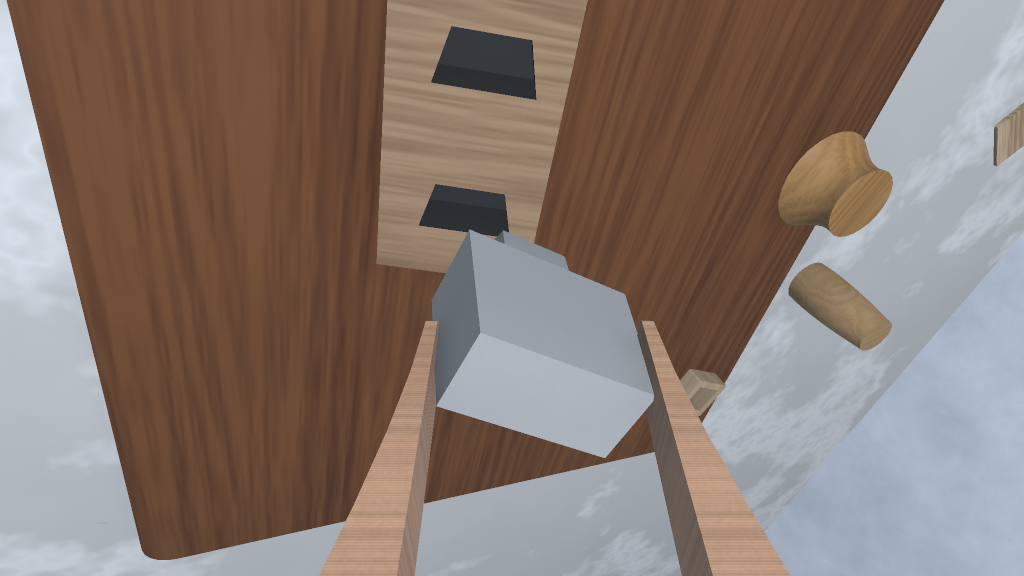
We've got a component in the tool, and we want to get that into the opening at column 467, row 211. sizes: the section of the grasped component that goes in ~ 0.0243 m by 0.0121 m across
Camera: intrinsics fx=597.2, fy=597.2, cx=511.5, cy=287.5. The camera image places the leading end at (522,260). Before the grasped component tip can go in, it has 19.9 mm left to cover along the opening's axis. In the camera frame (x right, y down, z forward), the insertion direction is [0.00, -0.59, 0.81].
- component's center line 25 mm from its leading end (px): (533,317)
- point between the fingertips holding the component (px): (538,336)
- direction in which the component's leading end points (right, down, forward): [-0.08, -0.55, 0.83]
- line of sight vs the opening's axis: 29.0°
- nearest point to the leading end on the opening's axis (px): (463,248)
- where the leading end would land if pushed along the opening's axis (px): (521,222)
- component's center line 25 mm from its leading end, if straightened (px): (524,321)

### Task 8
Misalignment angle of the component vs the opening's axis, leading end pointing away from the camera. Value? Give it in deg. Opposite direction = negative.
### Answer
2.7

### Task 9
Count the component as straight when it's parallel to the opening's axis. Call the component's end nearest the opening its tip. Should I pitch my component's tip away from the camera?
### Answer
No.

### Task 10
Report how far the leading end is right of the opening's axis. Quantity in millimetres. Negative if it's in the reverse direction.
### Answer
16

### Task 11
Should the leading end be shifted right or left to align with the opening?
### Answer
left

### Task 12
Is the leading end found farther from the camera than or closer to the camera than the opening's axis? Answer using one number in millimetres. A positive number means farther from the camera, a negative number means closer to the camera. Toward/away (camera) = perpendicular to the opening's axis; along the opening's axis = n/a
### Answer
3

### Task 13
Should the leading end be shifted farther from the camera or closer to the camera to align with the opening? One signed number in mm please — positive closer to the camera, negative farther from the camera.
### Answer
3

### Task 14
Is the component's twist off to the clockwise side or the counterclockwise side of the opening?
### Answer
clockwise
